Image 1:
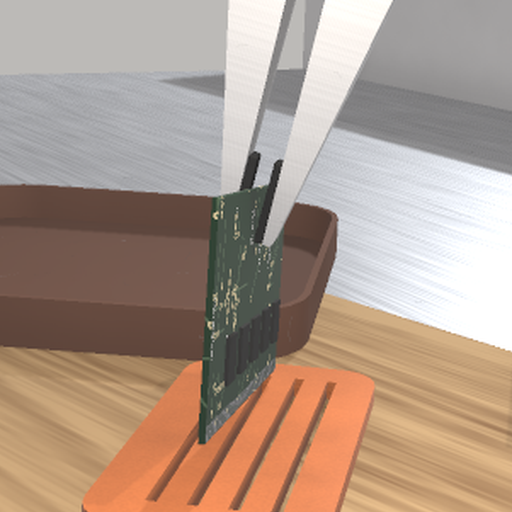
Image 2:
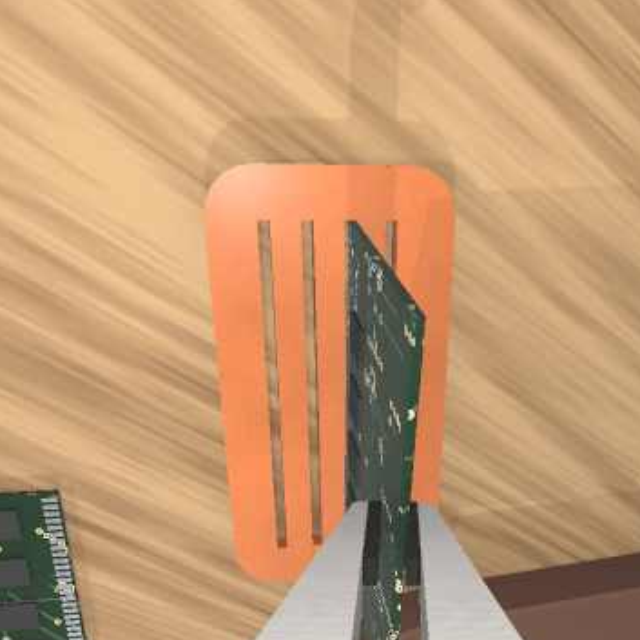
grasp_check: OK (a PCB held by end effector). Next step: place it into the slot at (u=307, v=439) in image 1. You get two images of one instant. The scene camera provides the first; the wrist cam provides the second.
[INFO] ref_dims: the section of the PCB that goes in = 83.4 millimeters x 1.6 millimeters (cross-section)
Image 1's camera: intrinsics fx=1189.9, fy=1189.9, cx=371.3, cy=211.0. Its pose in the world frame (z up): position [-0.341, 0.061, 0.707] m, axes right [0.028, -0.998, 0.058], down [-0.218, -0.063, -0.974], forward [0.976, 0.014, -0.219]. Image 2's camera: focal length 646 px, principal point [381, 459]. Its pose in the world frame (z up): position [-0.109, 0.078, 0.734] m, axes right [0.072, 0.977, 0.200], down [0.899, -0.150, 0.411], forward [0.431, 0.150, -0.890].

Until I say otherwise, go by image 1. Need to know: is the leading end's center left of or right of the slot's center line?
left

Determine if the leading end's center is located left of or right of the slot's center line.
left

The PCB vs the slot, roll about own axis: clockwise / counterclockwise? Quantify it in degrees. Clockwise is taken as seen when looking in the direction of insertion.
0 deg

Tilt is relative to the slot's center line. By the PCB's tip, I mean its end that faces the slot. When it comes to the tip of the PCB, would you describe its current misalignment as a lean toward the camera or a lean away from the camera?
Toward

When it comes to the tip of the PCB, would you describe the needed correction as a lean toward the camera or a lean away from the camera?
Away

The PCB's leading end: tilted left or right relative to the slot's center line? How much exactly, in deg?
left, 1 deg
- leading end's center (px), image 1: [241, 402]
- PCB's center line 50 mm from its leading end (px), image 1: [253, 208]
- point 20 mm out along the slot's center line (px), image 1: [311, 366]
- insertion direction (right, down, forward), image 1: [-0.06, 0.97, 0.22]
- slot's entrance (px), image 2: [273, 402]
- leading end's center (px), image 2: [348, 402]
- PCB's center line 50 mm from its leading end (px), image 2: [394, 536]
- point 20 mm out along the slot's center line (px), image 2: [278, 432]
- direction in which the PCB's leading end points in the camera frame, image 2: [-0.20, -0.54, 0.82]
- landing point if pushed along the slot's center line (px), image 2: [343, 390]
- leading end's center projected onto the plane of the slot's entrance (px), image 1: [240, 436]

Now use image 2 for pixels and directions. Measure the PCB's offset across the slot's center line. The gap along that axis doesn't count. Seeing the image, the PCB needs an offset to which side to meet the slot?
The left

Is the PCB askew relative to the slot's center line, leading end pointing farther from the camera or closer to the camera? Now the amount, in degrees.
closer, 8 deg

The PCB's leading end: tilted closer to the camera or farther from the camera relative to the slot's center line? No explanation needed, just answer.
closer
